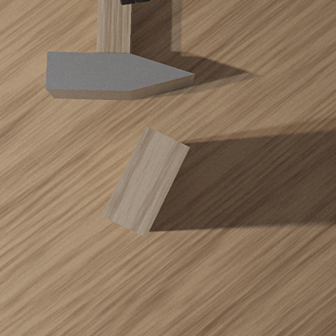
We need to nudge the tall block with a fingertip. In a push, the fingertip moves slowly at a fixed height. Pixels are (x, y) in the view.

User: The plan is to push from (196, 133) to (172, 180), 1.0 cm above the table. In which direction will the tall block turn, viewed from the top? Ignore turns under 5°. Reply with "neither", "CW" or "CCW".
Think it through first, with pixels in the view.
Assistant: In the view, it goes mostly down.
The center of mass is at (147, 185).
The push's line passes right of the center of mass.
Pushing down, right of the center of mass, turns it clockwise.
Answer: CW
